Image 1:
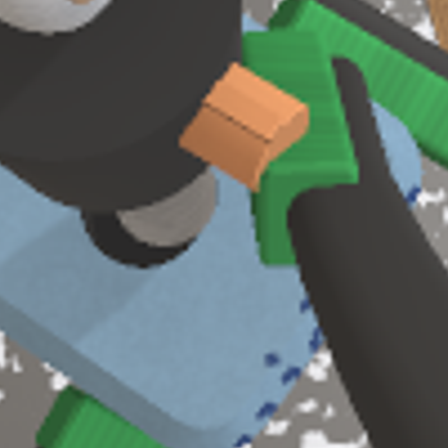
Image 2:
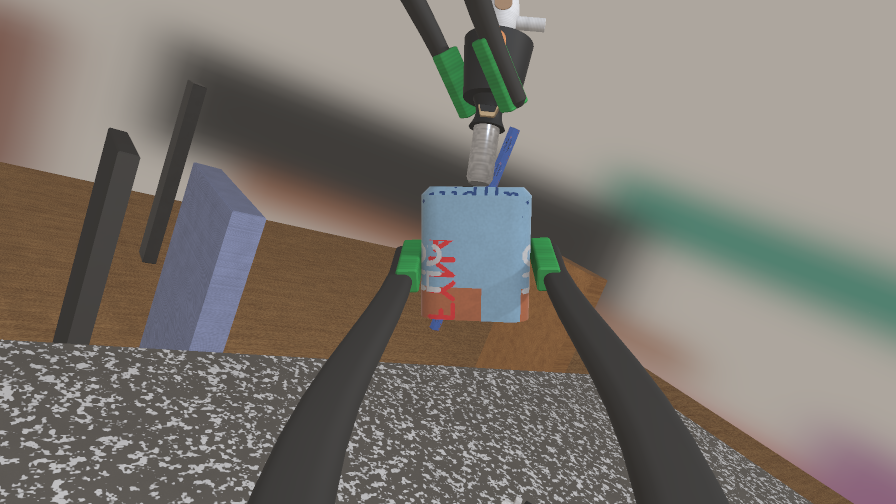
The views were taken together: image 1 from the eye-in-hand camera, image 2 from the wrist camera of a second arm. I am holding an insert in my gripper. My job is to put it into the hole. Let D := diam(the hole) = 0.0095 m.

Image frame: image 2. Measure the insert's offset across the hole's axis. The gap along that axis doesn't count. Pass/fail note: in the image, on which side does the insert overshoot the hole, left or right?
Right
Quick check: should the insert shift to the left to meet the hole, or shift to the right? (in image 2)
It should shift to the left.
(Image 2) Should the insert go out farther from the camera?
Yes
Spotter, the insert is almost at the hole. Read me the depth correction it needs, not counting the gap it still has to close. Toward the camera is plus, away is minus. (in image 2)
-1.8 mm
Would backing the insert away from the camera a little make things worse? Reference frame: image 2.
No
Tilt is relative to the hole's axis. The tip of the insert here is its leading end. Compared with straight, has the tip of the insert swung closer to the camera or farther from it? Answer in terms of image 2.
closer
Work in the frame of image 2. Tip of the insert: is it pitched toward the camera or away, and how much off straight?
Toward, 14°
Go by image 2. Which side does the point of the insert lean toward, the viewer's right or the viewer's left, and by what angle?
The viewer's left, 7°
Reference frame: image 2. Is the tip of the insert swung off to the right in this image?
No.
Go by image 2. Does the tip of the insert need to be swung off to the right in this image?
Yes.
